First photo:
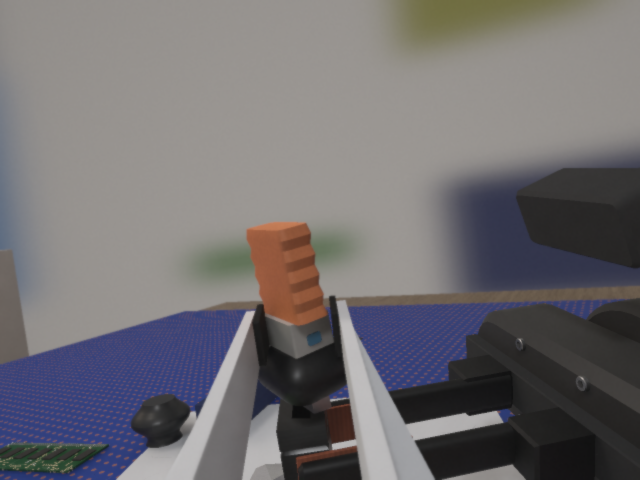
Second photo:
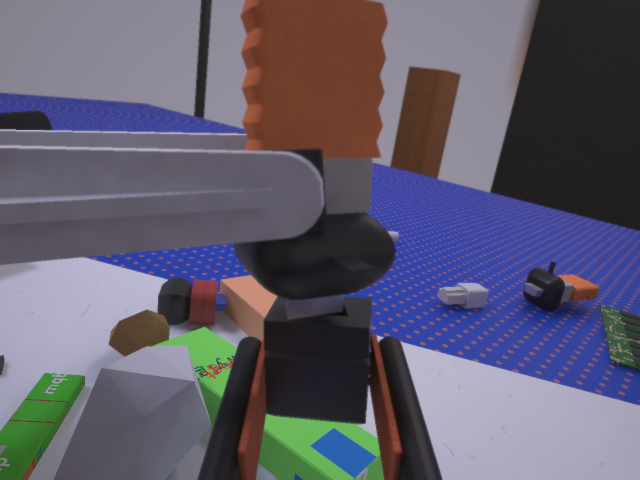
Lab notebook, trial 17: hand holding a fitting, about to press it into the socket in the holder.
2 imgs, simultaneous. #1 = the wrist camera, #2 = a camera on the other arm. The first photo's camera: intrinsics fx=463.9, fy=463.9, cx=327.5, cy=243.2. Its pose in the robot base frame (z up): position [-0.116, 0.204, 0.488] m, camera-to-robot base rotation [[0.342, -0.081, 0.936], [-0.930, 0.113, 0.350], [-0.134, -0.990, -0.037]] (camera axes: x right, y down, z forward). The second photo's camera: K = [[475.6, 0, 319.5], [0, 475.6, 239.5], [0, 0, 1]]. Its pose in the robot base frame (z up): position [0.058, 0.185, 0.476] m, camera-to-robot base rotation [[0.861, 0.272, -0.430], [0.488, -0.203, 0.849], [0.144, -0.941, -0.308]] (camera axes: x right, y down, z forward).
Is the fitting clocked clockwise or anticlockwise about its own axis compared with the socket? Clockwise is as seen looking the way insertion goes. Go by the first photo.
Anticlockwise

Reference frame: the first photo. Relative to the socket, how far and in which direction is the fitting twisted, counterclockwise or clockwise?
It's twisted 31° counterclockwise.

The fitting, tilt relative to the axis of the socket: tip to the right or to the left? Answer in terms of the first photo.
Right

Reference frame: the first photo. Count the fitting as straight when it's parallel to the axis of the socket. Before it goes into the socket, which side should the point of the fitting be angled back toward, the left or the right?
It should be angled back toward the left.

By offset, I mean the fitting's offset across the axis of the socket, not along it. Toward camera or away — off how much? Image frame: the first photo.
2 mm toward the camera.

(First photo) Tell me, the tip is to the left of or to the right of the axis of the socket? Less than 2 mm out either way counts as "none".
Right
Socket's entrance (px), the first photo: (301, 409)
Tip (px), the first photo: (314, 405)
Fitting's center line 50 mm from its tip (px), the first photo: (281, 255)
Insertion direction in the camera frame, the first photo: [0.14, 0.97, 0.18]
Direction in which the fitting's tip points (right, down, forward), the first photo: [0.19, 0.97, 0.17]
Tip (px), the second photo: (310, 310)
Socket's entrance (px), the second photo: (320, 308)
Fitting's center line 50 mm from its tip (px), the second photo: (314, 55)
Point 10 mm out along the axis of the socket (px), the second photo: (321, 265)
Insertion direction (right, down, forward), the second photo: [-0.01, 0.96, 0.28]
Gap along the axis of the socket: 1 mm
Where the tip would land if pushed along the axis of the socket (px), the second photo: (310, 317)
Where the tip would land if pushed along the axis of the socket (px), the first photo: (314, 409)

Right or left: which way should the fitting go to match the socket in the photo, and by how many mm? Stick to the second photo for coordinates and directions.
Right, 2 mm
